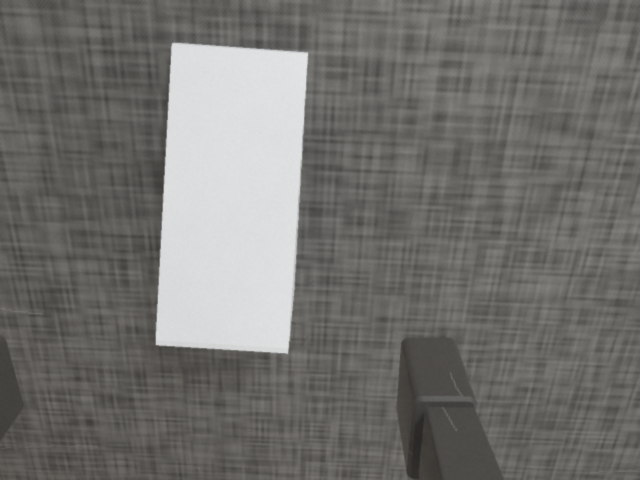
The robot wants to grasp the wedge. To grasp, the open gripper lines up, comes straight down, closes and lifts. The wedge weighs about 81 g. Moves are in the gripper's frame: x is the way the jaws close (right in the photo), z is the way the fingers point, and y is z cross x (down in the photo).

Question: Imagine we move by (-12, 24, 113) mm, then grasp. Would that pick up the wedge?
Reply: Yes.
